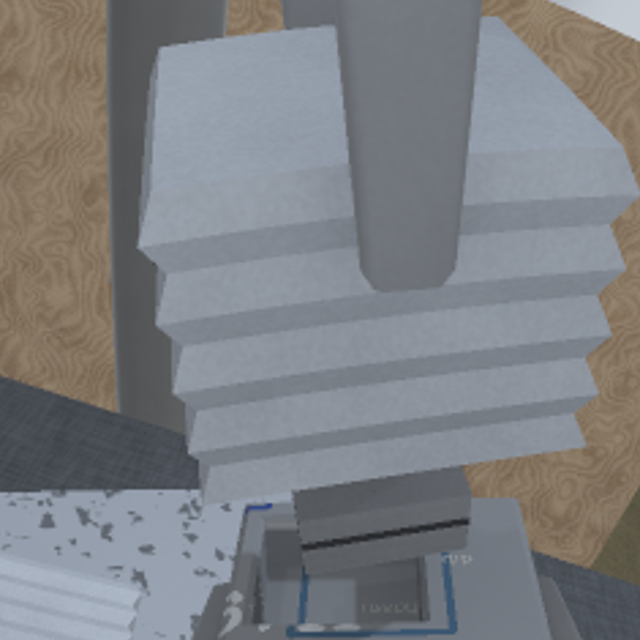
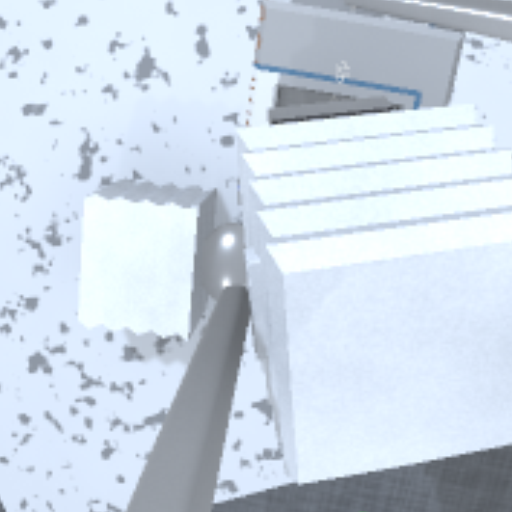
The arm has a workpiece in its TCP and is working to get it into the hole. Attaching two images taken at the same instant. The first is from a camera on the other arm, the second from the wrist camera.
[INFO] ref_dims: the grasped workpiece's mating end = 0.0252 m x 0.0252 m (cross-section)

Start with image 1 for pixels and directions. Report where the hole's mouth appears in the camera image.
[337, 564]
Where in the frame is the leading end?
[371, 503]
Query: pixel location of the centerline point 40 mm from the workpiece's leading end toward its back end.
[365, 305]
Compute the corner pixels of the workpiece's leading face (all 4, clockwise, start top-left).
[290, 461], [426, 441], [460, 549], [309, 574]
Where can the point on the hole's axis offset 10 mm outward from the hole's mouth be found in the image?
[334, 516]
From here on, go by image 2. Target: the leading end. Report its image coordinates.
[327, 151]
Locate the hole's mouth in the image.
[330, 153]
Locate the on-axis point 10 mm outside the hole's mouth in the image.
[327, 173]
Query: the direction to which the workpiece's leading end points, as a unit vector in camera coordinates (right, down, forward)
[-0.24, -0.53, 0.81]
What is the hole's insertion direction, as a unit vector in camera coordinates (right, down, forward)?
[0.02, -0.51, 0.86]
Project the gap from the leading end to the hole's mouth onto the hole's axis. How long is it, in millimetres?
12 mm
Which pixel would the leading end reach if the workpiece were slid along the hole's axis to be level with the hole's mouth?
[330, 129]
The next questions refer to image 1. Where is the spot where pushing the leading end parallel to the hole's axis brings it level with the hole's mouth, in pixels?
[373, 560]
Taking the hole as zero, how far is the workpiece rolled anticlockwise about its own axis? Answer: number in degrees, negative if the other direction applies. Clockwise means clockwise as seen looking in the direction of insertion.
10
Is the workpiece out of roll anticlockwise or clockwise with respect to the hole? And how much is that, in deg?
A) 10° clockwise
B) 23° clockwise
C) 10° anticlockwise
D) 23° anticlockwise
C
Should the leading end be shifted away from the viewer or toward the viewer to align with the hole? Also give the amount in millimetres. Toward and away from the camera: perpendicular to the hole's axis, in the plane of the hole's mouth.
toward, 1 mm
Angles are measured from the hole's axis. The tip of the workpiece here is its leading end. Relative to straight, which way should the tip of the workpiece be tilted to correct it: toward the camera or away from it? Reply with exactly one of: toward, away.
toward
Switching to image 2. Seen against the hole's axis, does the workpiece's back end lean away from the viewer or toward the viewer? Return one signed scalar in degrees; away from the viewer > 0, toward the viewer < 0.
0
